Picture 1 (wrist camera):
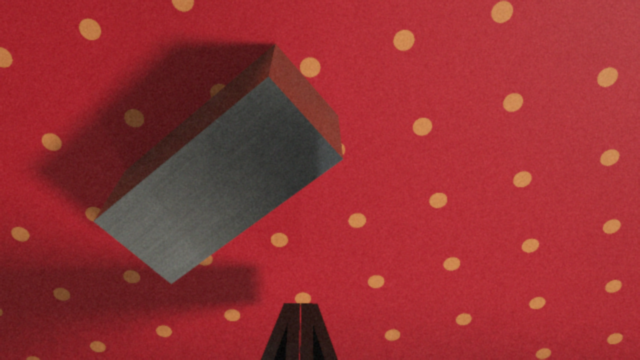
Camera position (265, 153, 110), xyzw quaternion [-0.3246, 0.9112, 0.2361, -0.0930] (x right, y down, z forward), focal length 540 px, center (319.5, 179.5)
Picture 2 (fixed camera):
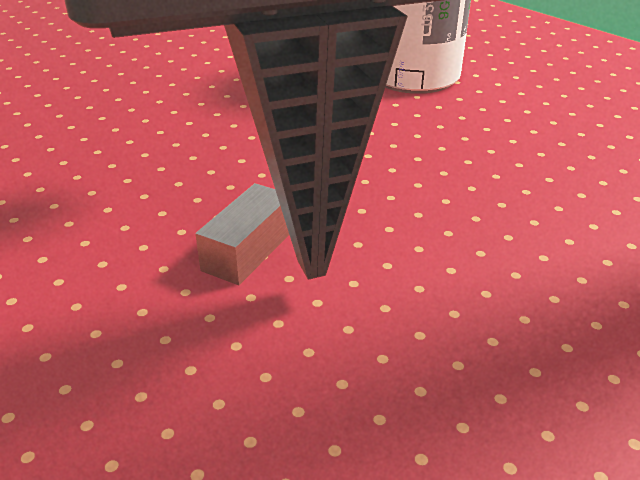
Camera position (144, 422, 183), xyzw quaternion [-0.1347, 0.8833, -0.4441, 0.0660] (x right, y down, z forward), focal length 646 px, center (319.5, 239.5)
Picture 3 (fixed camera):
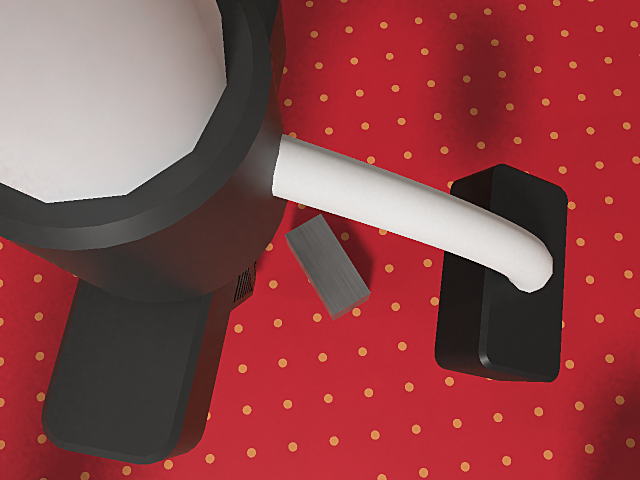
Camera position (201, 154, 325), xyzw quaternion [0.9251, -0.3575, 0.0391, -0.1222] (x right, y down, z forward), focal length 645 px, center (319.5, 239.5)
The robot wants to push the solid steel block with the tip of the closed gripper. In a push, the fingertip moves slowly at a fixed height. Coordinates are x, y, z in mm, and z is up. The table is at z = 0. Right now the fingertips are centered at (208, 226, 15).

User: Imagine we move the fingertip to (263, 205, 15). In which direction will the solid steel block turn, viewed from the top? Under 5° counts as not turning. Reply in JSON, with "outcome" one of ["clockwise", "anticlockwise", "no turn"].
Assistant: {"outcome": "clockwise"}

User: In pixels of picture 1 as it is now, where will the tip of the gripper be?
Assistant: (144, 124)

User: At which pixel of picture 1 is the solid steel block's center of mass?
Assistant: (222, 165)
